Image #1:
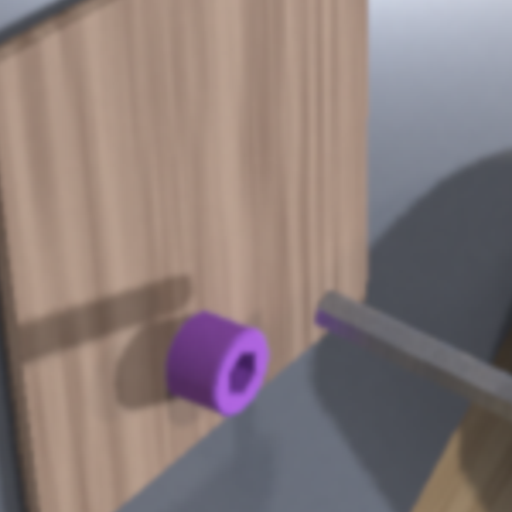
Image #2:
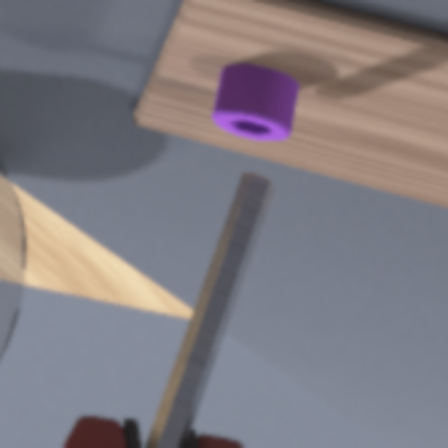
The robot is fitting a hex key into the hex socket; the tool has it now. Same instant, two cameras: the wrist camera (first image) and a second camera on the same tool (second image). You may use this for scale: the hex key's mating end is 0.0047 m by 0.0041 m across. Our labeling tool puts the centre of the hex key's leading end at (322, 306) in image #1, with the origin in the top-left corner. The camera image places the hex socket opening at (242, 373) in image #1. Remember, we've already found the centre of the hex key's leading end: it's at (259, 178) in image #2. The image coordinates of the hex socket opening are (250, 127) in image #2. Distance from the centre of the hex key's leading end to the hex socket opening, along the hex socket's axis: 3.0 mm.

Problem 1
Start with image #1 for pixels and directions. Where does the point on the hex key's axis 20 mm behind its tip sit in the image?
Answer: (475, 381)
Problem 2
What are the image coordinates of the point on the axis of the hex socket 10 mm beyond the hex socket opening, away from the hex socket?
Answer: (318, 403)
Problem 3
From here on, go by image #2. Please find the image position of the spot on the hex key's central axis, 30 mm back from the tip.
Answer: (181, 400)
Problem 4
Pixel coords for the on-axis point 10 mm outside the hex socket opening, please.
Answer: (236, 204)
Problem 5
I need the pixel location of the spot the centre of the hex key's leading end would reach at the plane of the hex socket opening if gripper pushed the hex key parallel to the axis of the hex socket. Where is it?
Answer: (263, 156)
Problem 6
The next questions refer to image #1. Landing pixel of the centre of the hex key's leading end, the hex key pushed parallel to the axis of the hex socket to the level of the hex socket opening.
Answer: (300, 297)
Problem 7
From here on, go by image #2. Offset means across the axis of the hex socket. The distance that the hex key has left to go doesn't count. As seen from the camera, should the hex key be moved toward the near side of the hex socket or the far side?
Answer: near
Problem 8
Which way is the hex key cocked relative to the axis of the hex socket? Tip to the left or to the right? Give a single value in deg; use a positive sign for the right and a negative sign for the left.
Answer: 9.0
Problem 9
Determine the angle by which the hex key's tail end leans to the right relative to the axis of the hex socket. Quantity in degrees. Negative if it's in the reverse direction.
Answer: -9.0
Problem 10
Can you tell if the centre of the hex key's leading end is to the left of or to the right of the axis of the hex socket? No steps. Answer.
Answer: right
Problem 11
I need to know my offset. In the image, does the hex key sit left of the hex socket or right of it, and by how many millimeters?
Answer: Right of it, 2 mm
